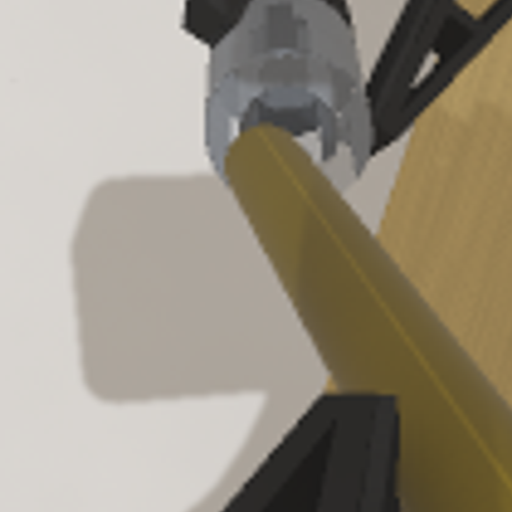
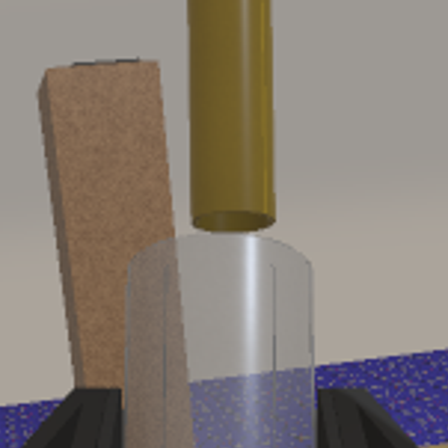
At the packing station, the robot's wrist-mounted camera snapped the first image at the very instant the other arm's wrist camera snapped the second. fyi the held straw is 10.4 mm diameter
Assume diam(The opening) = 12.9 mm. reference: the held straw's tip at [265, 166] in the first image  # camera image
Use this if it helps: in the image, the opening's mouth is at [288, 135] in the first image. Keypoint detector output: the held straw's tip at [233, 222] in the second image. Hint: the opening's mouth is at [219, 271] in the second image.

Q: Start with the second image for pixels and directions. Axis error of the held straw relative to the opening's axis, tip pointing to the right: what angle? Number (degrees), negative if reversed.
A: 1
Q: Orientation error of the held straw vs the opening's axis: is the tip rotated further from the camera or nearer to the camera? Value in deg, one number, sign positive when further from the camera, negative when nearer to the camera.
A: 11
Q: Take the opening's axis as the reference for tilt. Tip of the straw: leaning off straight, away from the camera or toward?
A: Away
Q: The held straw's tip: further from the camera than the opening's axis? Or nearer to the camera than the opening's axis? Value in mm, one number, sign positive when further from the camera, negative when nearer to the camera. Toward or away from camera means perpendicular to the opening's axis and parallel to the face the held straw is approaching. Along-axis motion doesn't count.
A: 3.0
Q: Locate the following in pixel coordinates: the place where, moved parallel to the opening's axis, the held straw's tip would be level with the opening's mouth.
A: [233, 281]
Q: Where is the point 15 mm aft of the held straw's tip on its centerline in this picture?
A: [231, 101]
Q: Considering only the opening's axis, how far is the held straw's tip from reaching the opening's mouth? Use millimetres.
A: 7.8 mm
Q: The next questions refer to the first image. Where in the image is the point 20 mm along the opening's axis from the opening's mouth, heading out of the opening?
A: [292, 190]
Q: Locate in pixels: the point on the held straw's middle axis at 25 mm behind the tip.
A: [295, 212]
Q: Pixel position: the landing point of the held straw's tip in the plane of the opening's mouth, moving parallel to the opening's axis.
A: [265, 145]
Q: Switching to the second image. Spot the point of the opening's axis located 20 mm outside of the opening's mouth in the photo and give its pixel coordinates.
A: [220, 119]
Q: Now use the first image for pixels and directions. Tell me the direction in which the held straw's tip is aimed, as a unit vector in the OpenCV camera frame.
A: [-0.26, -0.40, 0.88]
